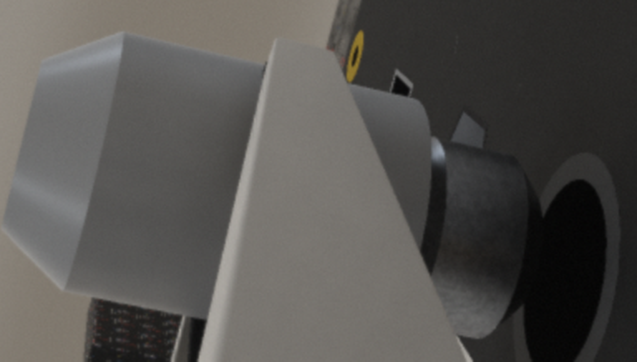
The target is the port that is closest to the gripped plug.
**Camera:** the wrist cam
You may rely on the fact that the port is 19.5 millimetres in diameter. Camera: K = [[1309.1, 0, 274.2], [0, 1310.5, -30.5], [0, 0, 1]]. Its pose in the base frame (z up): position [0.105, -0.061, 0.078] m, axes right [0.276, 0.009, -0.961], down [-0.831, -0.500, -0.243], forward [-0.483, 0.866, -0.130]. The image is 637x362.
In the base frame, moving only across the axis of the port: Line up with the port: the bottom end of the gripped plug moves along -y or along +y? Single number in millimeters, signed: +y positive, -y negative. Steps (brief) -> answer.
Move toward the bottom of the picture ≈ 1.5 mm, along [-0.78, -0.63, 0.00]
Move to the far side ≈ -5.3 mm, along [-0.63, 0.78, 0.00]
y: 1.5 × -0.63 + -5.3 × 0.78 = -5.1 mm
Final answer: -5.1

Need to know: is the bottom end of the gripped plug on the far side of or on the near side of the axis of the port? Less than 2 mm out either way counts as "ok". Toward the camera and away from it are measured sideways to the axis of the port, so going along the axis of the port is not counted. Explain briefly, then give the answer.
Tip at [516, 250], port at [563, 276]
Gap along the axis ≈ 3.3 mm
Pushed straight in, it lands at [546, 257]
Its miss has a component of 20.2 px to the far side
Scale that way ≈ 3.8 px/mm
Offset = 20.2 / 3.8 = 5.3 mm
Final answer: far side

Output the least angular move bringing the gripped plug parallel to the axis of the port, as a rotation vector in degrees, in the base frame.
[-1, 0, 0]

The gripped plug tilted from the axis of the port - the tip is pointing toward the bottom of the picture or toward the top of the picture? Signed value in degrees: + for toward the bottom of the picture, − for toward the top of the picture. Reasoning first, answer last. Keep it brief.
Tip at [516, 250]
50 mm back along its center line: [36, 146]
If it were straight, that would be at [37, 140]
The difference has a component of 6.8 px toward the bottom of the picture
At about 10.4 px/mm, that's 6.8 / 10.4 = 0.7 mm
Its tail end leans asin(0.7 / 50) = 1° that way, so its tip points toward the top of the picture
Final answer: -1

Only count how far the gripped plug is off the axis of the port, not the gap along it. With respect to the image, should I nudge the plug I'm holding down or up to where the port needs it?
down

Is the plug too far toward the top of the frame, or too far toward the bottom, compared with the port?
Too far toward the top
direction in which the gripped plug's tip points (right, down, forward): [0.96, 0.23, 0.15]
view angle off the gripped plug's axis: 69°
